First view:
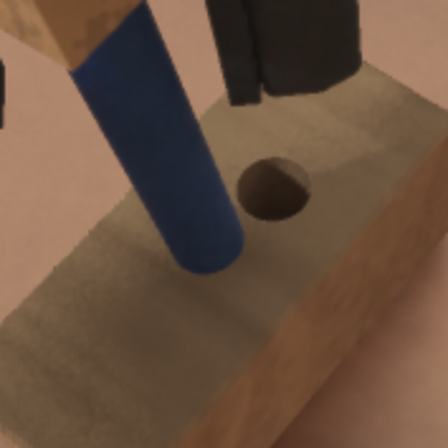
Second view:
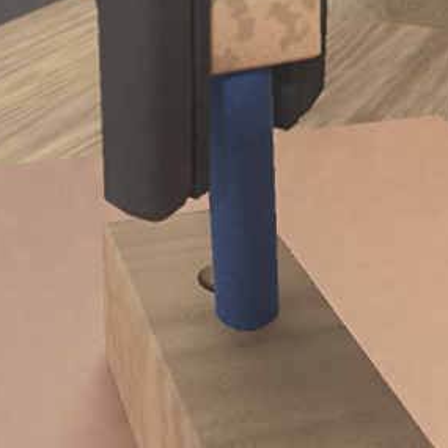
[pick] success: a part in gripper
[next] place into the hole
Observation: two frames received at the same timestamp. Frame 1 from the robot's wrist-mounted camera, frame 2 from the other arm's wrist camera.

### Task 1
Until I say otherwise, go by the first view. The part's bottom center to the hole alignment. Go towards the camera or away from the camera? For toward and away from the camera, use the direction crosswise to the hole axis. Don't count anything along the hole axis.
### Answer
Away
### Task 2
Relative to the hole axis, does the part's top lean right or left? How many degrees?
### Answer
Left, 5°
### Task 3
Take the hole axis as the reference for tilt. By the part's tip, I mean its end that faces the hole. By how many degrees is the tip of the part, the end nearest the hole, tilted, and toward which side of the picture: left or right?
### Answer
5° to the right
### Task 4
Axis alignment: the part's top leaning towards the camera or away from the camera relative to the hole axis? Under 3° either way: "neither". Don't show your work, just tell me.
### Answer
neither
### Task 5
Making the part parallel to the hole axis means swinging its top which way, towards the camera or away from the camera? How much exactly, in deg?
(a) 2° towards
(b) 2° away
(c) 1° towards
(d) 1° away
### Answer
a
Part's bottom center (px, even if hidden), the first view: (210, 247)
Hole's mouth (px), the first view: (273, 188)
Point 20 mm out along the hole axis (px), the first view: (238, 17)
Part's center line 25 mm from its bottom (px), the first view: (103, 29)
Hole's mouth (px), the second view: (228, 278)
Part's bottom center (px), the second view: (247, 316)
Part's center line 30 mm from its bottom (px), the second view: (234, 45)
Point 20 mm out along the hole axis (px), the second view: (230, 108)
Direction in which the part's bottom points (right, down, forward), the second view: [0.06, 0.92, 0.38]
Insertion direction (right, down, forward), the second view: [0.00, 0.95, 0.33]
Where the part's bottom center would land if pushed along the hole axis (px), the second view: (247, 319)
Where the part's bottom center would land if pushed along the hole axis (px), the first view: (211, 249)
